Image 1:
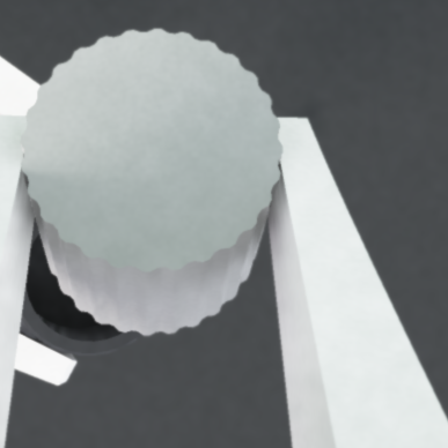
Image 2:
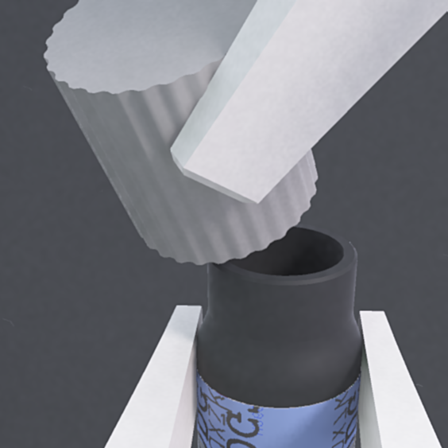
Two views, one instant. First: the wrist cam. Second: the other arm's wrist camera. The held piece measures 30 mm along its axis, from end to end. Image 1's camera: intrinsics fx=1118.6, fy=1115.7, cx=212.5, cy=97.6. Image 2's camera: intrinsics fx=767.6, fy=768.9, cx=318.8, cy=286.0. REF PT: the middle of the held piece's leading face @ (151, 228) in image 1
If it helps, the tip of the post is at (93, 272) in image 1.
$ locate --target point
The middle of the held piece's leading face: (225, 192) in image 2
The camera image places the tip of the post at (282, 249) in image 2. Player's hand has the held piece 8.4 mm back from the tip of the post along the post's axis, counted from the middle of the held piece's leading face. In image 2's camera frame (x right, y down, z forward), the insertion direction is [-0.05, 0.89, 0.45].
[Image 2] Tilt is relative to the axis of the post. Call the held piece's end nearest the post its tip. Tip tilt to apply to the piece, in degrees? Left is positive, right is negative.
+16°
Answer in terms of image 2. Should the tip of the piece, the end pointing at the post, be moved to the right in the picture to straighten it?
No
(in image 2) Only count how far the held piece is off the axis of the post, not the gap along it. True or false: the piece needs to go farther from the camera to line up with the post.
False
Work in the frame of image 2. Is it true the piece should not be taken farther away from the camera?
Yes
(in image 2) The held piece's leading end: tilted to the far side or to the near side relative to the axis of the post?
far side
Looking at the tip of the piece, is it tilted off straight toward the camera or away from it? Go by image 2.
Away
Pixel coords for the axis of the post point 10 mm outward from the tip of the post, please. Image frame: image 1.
(108, 283)
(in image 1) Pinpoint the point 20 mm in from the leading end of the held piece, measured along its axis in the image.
(152, 177)
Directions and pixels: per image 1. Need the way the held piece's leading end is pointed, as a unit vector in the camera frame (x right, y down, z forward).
[-0.05, 0.42, 0.91]
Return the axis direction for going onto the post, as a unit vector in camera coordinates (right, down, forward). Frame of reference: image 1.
[-0.30, 0.00, 0.95]
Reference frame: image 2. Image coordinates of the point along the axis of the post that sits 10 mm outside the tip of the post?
(284, 189)
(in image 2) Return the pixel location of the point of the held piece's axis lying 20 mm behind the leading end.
(182, 87)
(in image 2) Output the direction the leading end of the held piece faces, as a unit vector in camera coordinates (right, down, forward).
[0.19, 0.62, 0.76]
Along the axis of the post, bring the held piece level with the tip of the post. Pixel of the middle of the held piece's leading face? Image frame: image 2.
(225, 242)
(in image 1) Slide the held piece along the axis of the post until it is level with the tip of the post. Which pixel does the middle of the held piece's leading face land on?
(137, 221)
